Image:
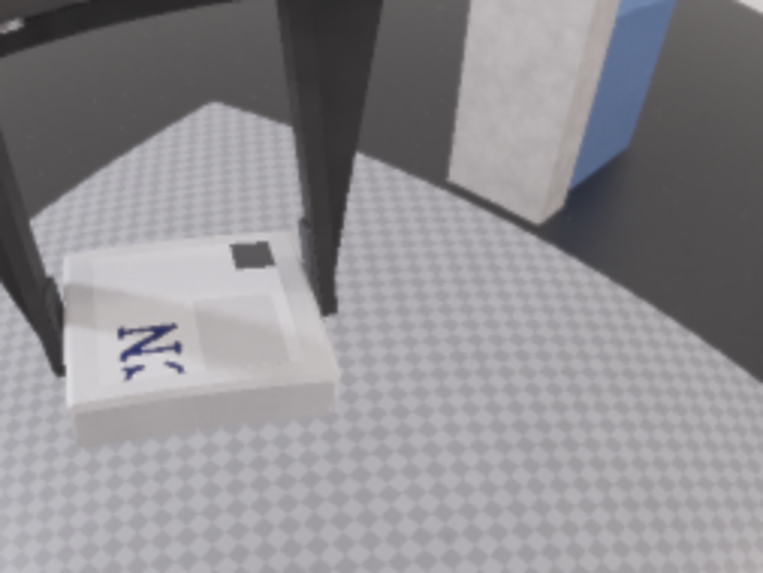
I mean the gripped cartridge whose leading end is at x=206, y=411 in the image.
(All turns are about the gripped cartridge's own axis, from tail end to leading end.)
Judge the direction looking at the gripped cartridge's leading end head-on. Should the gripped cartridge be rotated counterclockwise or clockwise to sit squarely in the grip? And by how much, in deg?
9° counterclockwise
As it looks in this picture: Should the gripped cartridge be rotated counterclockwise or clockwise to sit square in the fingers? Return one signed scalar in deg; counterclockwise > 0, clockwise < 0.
+9
